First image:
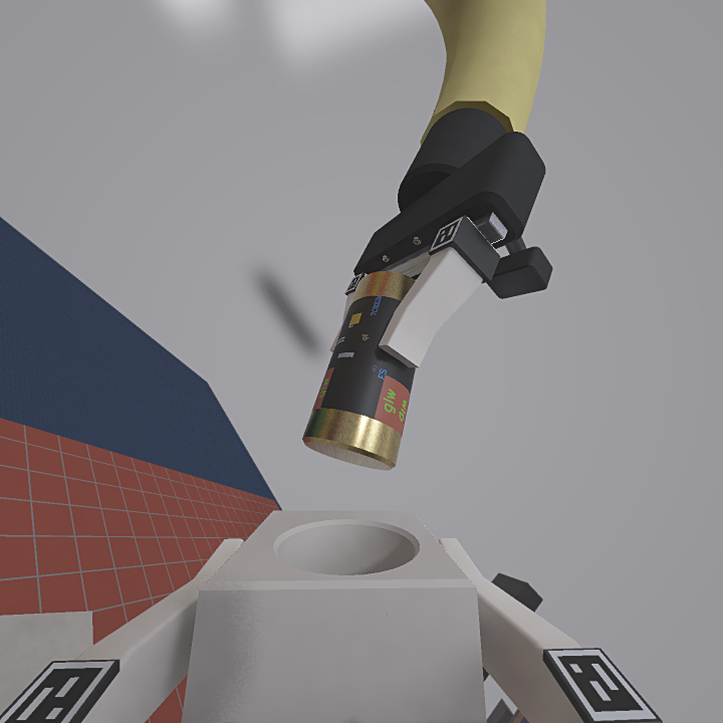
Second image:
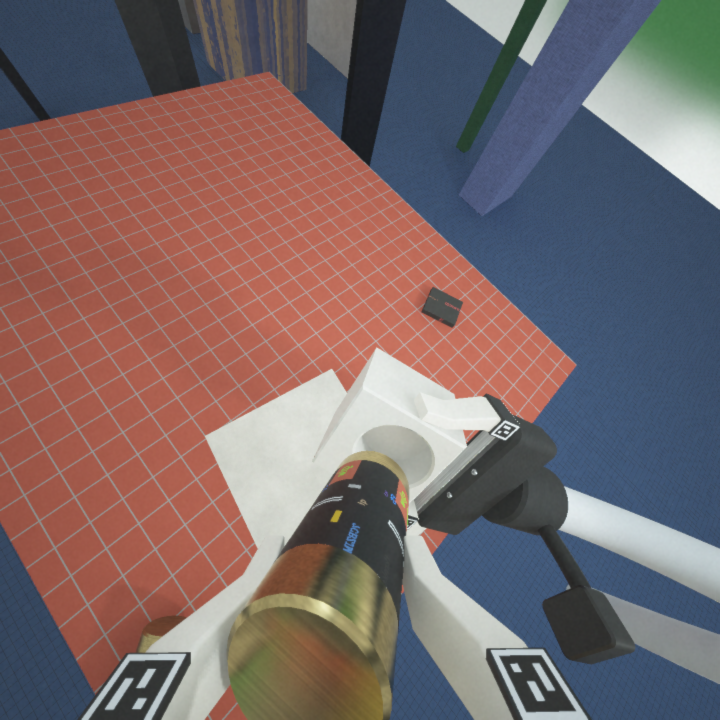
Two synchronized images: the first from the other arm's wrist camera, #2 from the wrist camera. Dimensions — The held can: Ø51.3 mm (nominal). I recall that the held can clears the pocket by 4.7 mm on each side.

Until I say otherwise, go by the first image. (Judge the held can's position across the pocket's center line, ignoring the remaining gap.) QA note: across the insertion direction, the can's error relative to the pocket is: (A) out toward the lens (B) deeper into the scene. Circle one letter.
B
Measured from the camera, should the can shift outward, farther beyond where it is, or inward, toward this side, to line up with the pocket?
Inward
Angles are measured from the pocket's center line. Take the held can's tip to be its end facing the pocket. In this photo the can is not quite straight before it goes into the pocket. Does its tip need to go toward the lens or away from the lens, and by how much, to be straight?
Away from the lens, 12°
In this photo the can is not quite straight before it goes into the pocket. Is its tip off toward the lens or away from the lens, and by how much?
Toward the lens, 12°
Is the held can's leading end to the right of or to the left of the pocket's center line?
left
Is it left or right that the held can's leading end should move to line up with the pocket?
right
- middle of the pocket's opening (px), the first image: (347, 540)
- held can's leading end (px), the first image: (347, 457)
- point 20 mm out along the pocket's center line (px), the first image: (348, 492)
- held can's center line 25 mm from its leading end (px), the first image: (359, 412)
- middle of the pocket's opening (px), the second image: (392, 459)
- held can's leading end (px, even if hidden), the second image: (371, 486)
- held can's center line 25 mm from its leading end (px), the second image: (363, 508)
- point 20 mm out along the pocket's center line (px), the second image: (390, 478)
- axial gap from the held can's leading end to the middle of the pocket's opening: 0.035 m
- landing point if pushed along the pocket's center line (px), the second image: (377, 451)
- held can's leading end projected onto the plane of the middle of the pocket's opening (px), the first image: (345, 530)
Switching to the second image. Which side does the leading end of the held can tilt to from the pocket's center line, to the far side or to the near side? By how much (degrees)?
far side, 19°
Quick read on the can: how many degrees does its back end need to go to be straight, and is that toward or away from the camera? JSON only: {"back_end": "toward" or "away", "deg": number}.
{"back_end": "away", "deg": 19}
